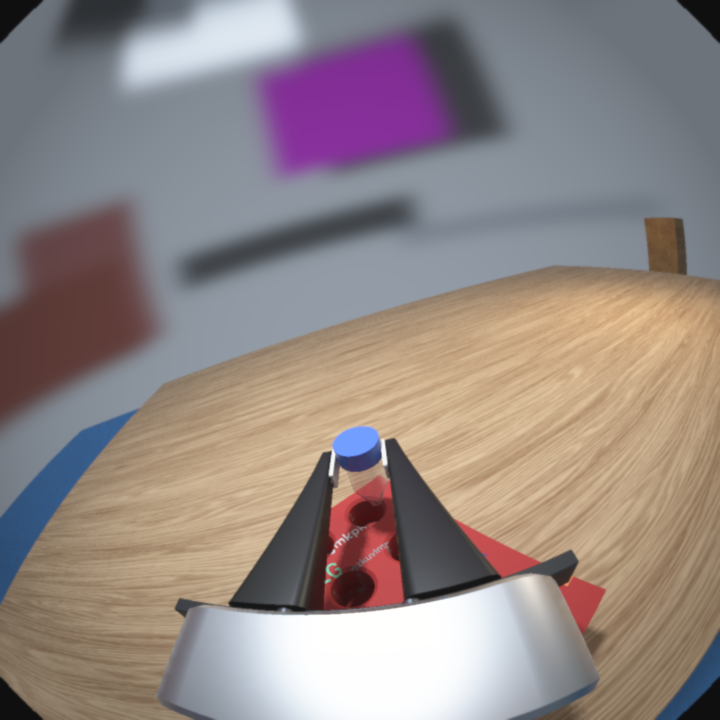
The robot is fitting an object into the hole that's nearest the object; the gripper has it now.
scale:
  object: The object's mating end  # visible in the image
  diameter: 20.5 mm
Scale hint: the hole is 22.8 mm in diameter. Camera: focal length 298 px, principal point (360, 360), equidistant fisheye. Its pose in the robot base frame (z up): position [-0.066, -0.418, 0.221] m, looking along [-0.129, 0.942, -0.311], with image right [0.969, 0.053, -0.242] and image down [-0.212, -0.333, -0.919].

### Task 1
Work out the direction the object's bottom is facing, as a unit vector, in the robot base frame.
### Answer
[0.00, 0.05, -1.00]

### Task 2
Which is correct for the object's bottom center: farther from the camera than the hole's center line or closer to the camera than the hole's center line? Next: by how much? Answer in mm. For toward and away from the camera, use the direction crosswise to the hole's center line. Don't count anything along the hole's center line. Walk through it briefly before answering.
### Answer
Bottom at (376, 502), hole at (365, 511)
Gap along the axis ≈ 3.0 mm
Pushed straight in, it lands at (377, 505)
Its miss has a component of 1.2 px farther from the camera
Scale that way ≈ 1.13 px/mm
Offset = 1.2 / 1.13 = 1.1 mm
Answer: farther, 1.1 mm

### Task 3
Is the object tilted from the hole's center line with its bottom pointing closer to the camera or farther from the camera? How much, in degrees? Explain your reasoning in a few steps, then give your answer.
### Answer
Bottom at (376, 502)
50 mm back along its center line: (355, 442)
If it were straight, that would be at (356, 439)
The difference has a component of 2.6 px closer to the camera
At about 1.03 px/mm, that's 2.6 / 1.03 = 2.5 mm
Its rear end leans asin(2.5 / 50) = 3° that way, so its bottom points farther from the camera
Answer: farther, 3 degrees

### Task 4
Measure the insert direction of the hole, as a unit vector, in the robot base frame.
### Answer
[0.00, 0.00, -1.00]
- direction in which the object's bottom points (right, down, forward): [0.25, 0.90, 0.36]
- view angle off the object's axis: 42 degrees
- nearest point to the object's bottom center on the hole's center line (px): (364, 508)
